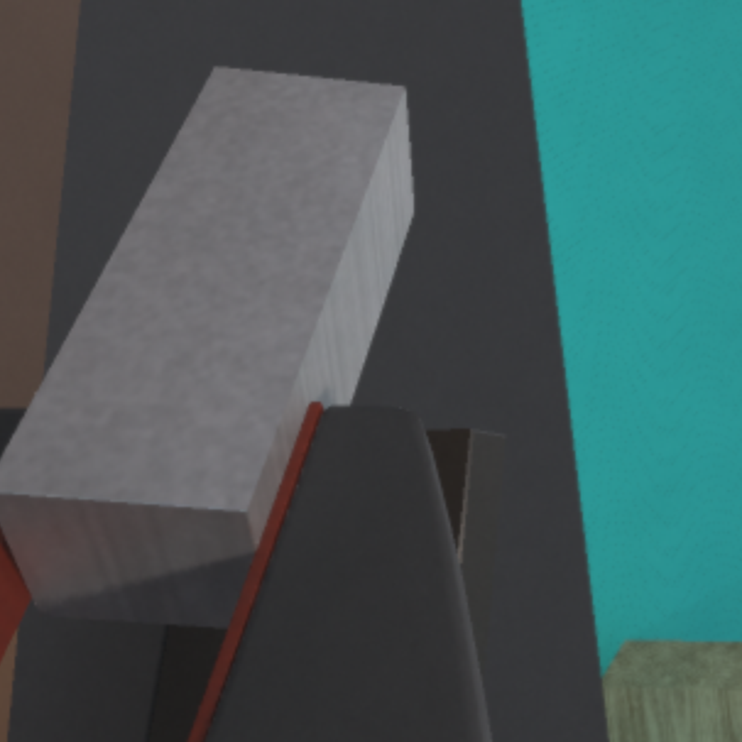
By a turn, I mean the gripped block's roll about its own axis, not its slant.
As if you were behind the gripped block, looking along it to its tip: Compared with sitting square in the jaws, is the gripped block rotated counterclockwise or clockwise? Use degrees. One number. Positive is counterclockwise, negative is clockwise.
-9
